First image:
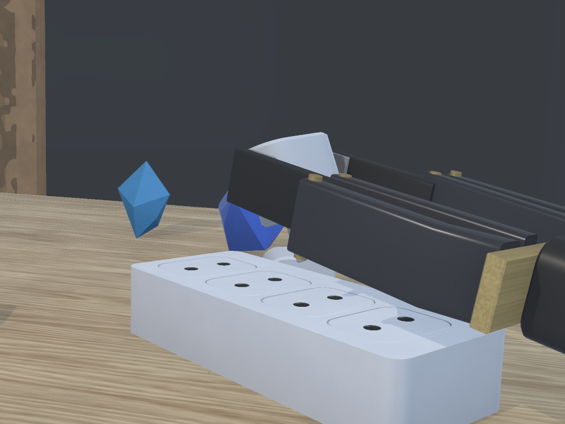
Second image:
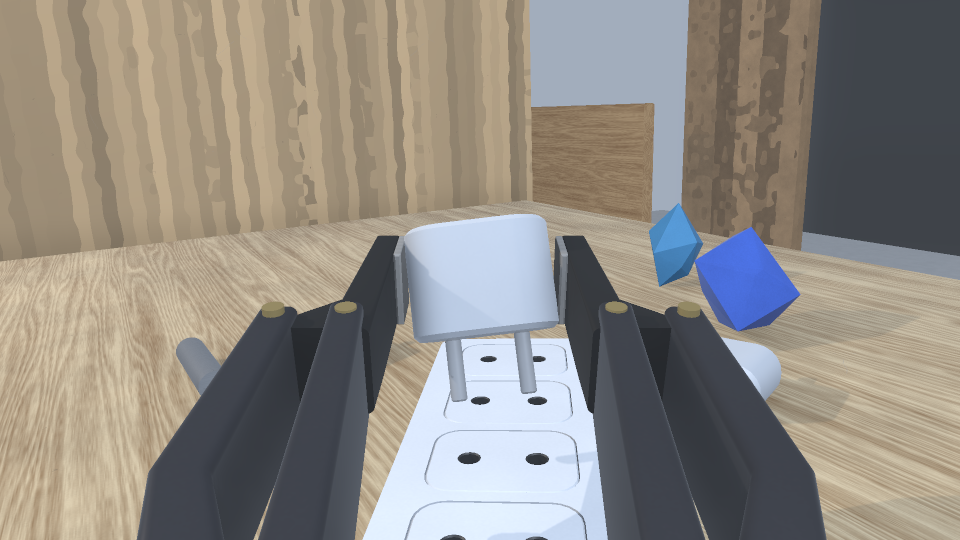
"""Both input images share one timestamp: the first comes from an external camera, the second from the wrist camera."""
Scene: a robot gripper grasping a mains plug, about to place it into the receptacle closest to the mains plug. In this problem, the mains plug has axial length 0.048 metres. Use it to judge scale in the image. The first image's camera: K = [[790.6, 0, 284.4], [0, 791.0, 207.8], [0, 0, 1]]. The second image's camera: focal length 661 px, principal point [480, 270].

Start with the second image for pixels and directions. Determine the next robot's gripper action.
Tilt the mains plug's tail end 5° right and 21° to the near side, pivoting on its tip. Roll it 5° clockwise, as seen from its tail end. Move the mains plug 1.8 mm right and 0.5 mm to the far side. Then slide it straight in.
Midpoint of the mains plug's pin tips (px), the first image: [318, 256]
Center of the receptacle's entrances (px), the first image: [318, 301]
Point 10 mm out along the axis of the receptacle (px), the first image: [319, 276]
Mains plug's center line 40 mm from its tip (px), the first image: [289, 160]
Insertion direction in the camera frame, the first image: [-0.04, 0.99, 0.15]
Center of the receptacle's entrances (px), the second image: [503, 458]
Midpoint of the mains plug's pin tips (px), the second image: [494, 397]
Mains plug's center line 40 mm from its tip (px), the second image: [477, 252]
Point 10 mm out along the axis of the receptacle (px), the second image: [502, 425]
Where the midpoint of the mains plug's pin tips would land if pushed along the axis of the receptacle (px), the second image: [496, 459]
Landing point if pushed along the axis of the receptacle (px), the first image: [316, 302]
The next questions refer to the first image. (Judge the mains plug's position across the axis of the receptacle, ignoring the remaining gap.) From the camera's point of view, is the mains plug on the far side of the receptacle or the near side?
The near side
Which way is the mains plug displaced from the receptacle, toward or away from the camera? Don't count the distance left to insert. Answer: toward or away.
toward
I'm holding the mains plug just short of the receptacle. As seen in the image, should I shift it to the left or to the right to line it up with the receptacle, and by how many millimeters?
To the right, 0.8 mm
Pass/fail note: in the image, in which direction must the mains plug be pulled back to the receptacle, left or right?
Right
